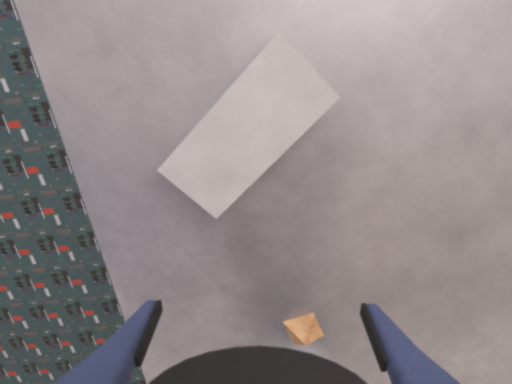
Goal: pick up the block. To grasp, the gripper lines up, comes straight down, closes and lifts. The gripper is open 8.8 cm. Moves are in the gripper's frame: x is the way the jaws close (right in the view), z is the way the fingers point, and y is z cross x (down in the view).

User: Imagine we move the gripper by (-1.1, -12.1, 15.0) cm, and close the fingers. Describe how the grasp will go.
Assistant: A finger catches its edge, and pushes it aside.

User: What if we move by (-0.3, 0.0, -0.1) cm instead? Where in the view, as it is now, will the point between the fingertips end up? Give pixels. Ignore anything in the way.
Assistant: (255, 307)

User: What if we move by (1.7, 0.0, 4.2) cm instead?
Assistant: (291, 253)

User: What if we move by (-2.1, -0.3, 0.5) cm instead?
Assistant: (216, 291)
